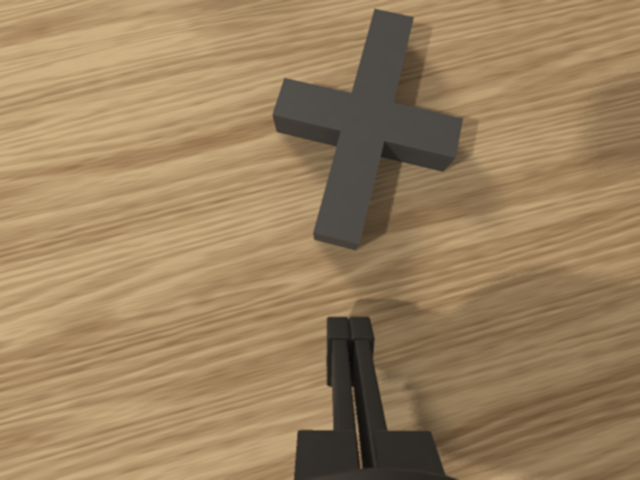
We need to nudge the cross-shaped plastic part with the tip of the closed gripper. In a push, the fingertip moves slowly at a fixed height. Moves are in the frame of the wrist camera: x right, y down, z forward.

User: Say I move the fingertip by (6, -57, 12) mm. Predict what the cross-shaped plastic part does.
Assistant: It slides along with almost no turn.
